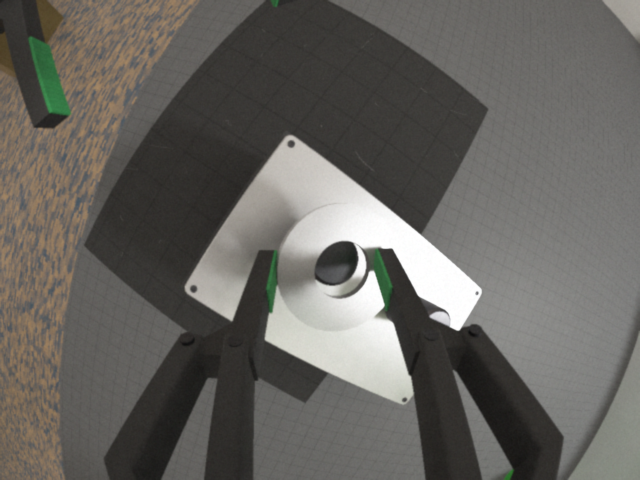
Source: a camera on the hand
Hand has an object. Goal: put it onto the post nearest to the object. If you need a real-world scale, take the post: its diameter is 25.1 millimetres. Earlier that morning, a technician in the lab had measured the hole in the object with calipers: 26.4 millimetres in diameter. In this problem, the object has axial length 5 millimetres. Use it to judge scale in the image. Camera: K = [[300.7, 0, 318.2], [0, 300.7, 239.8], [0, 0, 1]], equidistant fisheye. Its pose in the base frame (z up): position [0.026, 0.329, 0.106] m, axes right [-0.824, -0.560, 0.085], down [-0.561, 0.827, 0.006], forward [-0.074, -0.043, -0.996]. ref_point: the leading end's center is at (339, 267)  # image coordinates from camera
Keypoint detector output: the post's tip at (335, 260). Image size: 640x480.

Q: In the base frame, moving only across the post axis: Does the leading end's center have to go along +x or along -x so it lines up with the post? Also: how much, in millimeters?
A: 2 mm +x

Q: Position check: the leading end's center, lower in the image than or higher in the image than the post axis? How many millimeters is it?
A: 2 mm lower

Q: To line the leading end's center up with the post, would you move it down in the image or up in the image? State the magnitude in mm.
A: 2 mm up

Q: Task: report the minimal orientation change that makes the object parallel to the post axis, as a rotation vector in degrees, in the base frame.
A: [-1, 5, 0]

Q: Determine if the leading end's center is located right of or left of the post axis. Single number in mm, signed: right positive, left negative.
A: 1

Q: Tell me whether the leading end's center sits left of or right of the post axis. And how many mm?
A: 1 mm right

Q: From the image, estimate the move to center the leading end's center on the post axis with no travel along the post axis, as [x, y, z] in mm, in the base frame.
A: [2.0, -1.6, 0.4]
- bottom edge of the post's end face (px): (334, 282)
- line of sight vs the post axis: 19°
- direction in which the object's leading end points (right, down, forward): [-0.30, -0.13, 0.94]
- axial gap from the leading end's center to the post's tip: 5 mm
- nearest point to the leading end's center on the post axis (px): (337, 262)
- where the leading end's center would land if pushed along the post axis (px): (336, 266)
